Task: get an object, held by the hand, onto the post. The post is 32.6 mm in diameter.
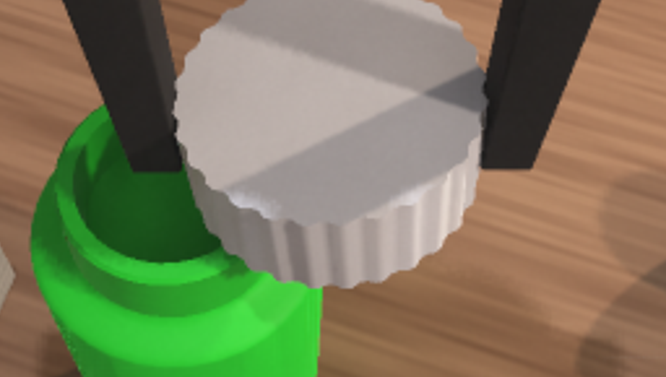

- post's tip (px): (168, 177)
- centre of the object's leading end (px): (333, 163)
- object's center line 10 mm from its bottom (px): (329, 118)
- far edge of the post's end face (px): (166, 85)
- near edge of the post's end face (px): (170, 278)
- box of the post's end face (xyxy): [56, 85, 279, 278]
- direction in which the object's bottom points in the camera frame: [0.09, 0.50, 0.86]
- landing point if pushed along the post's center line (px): (332, 178)
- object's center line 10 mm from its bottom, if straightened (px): (336, 122)
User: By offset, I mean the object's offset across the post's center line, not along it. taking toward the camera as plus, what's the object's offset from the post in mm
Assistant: +1.8 mm
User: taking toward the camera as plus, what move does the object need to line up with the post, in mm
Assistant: -1.8 mm
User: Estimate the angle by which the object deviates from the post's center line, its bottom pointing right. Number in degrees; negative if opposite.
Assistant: 4.6
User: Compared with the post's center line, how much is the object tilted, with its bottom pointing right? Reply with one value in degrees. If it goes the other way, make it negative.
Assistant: 4.6
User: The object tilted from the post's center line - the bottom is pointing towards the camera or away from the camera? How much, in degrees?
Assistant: 4.4 deg towards
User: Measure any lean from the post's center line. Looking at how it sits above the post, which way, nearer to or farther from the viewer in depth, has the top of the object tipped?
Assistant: Away from the viewer
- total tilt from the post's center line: 6.3 deg
